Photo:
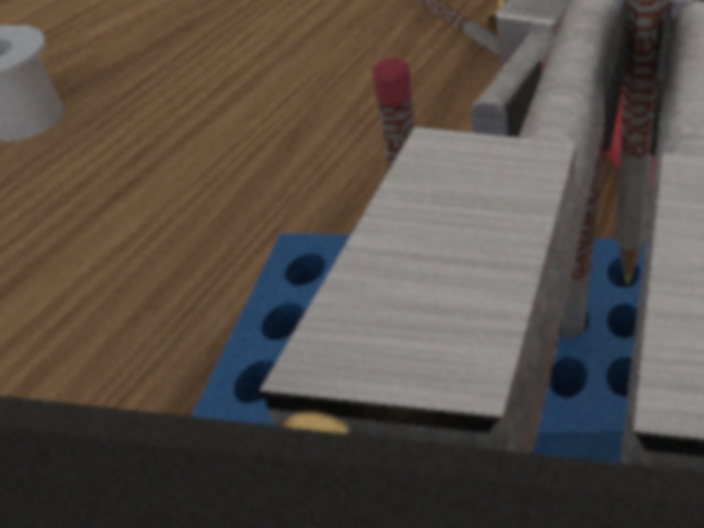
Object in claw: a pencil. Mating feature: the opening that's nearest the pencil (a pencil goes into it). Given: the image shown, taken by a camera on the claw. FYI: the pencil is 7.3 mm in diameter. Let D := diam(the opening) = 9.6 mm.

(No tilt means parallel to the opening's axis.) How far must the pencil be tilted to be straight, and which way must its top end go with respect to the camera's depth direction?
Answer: 3 degrees, top end toward the camera
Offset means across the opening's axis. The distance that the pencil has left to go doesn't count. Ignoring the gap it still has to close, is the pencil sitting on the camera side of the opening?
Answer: Yes
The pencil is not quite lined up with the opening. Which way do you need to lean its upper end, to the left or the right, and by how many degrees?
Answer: To the right, 4°
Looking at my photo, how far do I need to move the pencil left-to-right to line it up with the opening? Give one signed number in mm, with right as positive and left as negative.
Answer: +1 mm
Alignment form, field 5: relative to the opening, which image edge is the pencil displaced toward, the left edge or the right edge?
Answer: Left edge
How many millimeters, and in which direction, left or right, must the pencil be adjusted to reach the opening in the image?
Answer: 1 mm, right
